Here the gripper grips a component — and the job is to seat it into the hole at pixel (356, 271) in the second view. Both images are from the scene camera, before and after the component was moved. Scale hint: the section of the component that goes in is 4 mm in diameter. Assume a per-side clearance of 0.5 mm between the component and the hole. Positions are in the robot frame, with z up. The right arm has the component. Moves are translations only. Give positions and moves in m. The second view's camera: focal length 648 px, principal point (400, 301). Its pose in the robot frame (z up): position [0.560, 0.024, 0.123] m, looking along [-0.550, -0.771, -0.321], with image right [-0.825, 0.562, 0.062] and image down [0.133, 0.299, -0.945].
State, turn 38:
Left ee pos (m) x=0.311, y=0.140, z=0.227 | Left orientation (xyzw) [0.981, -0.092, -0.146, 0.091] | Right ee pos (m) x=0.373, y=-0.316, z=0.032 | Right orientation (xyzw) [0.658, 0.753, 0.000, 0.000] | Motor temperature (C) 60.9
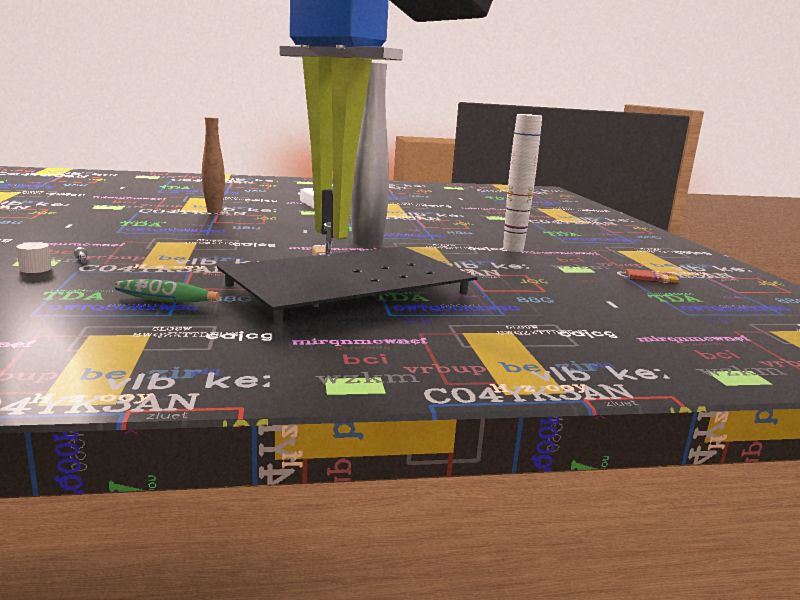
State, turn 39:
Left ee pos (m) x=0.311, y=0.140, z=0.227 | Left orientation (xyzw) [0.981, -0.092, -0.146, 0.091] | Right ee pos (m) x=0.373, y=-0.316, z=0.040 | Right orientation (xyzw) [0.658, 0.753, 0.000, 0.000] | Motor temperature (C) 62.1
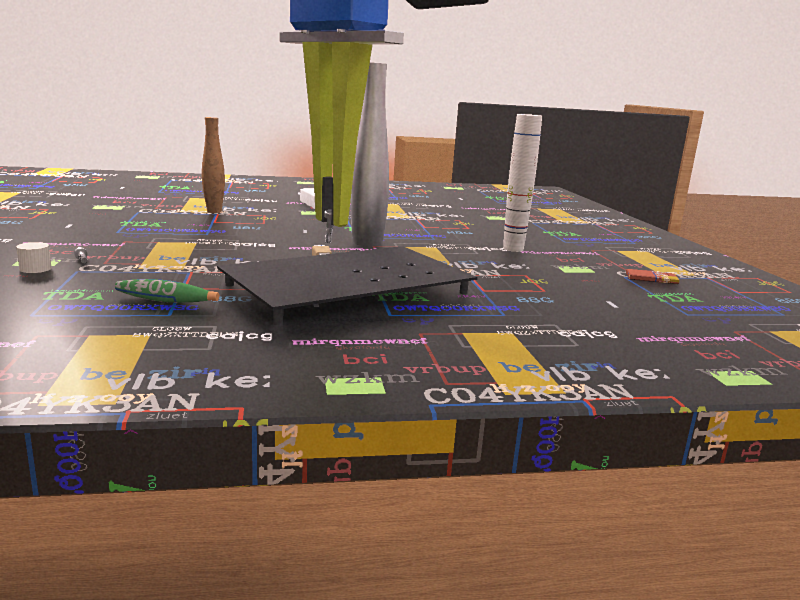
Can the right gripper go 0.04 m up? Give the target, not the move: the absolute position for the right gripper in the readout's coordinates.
x=0.373, y=-0.316, z=0.080
